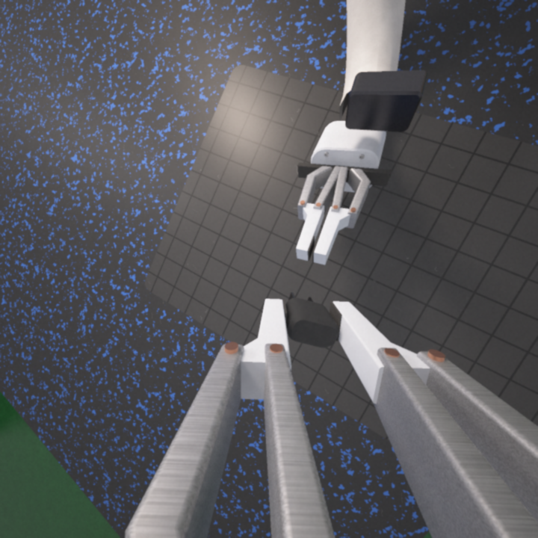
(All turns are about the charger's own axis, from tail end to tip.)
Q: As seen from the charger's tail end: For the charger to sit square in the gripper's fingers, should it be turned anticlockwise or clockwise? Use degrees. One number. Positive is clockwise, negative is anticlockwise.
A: -15
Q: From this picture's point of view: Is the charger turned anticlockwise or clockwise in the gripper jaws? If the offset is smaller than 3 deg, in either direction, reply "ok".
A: Clockwise
